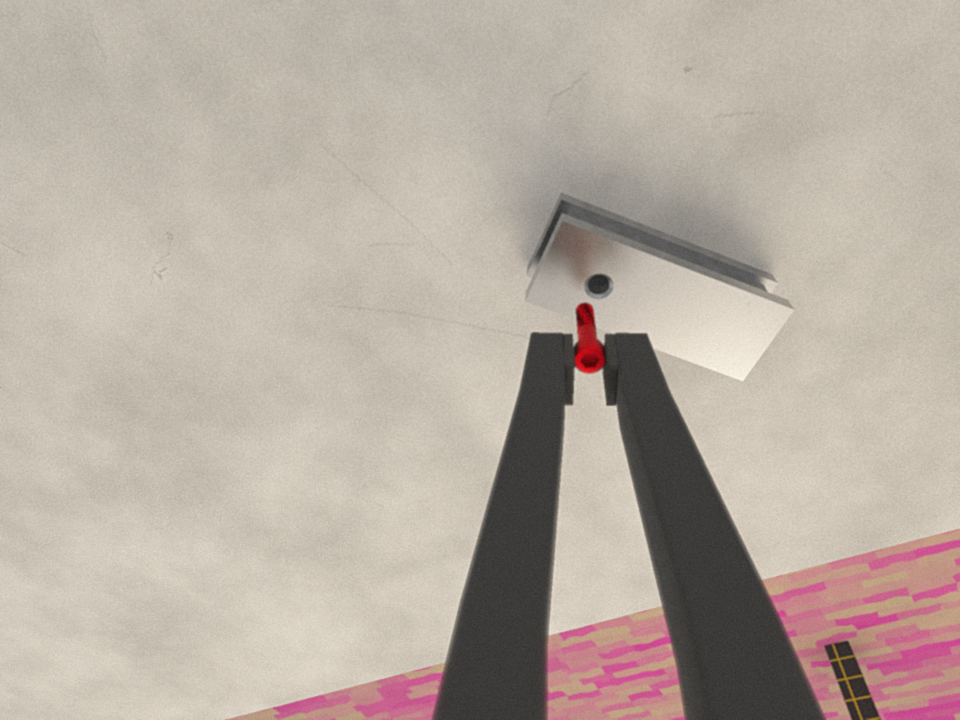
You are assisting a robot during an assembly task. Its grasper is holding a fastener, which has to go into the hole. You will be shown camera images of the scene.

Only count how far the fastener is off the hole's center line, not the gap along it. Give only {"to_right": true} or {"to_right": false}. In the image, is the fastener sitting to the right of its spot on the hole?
{"to_right": false}

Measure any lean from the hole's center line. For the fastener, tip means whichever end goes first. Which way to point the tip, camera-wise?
Toward the camera.

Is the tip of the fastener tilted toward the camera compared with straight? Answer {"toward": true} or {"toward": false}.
{"toward": false}

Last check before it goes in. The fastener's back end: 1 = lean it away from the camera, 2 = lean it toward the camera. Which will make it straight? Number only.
1

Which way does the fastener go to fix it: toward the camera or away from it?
Toward the camera, 1.8 mm.

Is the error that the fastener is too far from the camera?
Yes
